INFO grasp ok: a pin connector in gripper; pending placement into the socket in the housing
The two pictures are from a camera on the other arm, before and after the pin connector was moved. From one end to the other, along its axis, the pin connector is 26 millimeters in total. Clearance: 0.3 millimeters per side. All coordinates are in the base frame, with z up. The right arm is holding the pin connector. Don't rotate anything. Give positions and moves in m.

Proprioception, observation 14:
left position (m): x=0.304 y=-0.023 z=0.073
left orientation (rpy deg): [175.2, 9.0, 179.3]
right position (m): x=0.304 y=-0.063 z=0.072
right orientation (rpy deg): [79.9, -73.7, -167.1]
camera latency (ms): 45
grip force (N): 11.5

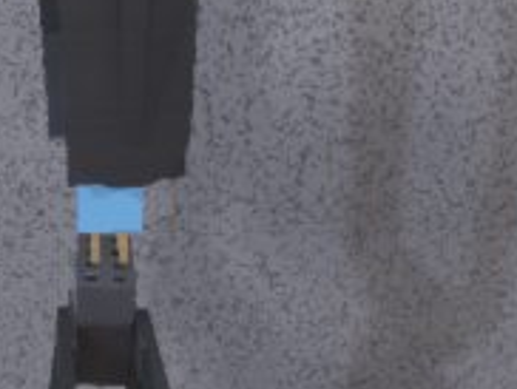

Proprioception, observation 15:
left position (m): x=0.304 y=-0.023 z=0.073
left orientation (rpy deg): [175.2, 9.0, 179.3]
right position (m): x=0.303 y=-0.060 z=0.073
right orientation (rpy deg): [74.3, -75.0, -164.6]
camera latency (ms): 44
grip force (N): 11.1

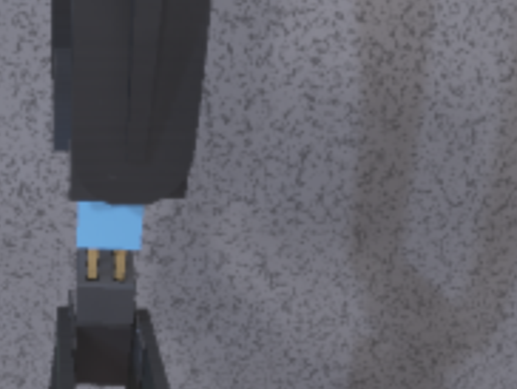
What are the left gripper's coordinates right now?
x=0.304 y=-0.023 z=0.073
